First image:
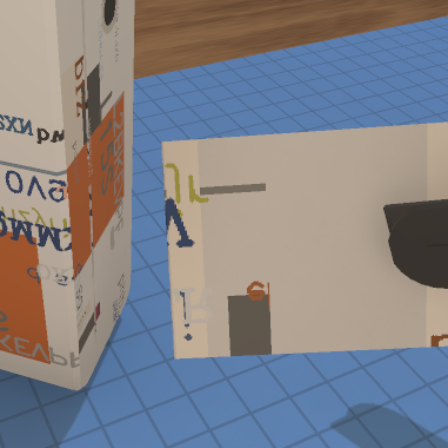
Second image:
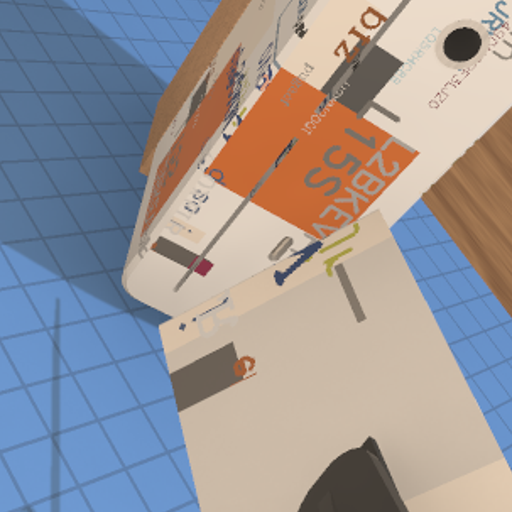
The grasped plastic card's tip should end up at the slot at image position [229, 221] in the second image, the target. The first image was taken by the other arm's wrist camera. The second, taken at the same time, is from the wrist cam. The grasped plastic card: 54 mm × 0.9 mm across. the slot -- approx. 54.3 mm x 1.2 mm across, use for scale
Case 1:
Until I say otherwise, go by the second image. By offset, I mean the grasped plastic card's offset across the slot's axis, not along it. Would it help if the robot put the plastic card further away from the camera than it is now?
Yes
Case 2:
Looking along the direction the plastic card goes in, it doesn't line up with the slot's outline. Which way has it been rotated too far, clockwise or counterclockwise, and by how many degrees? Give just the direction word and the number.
clockwise 31
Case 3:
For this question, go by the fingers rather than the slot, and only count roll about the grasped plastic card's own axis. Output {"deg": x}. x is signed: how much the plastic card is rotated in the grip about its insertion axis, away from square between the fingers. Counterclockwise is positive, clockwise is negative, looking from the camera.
{"deg": -29}
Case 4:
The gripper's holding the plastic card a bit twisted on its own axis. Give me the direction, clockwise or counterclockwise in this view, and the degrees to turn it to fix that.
Counterclockwise, 29°
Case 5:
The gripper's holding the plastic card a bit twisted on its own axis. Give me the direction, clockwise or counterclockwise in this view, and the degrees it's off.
Clockwise, 29°
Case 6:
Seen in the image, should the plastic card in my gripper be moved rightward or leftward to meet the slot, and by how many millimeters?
Leftward, 9 mm
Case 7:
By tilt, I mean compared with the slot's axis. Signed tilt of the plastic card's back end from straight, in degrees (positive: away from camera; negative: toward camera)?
+2°
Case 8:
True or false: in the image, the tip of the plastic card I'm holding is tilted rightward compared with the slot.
False
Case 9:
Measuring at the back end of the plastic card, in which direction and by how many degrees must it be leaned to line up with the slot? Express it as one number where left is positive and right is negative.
+18°
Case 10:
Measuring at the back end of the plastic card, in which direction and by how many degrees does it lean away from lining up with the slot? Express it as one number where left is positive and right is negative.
-18°
